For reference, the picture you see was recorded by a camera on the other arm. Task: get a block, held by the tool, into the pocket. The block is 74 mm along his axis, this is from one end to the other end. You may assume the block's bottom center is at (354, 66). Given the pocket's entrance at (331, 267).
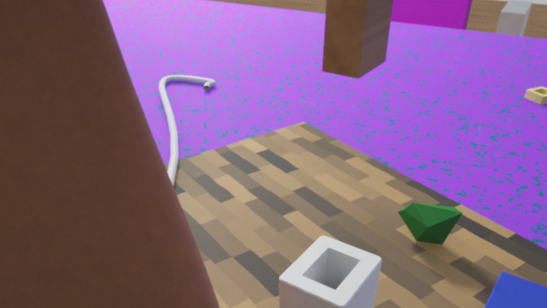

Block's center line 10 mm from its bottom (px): (358, 22)
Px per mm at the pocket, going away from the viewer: 2.1
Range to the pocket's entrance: 15.8 cm
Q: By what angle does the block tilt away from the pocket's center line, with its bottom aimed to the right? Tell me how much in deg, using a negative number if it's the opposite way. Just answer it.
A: 0.2
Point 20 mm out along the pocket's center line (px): (337, 213)
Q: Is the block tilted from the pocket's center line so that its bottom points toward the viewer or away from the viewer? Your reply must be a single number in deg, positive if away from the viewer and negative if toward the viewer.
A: 0.1
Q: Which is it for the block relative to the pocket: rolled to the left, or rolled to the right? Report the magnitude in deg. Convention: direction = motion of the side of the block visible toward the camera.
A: 0.0°
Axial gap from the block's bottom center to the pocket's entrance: 63 mm
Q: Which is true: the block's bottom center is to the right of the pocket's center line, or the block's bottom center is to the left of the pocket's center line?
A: Right
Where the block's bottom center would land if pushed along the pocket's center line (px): (333, 269)
